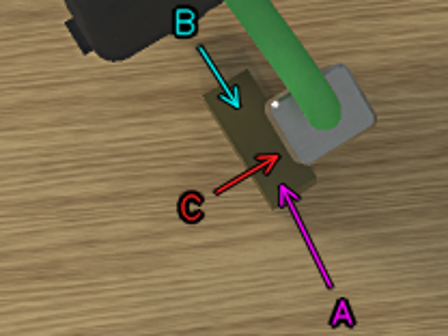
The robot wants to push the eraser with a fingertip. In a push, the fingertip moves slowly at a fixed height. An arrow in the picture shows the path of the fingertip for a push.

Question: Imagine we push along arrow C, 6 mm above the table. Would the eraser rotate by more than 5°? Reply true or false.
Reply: true
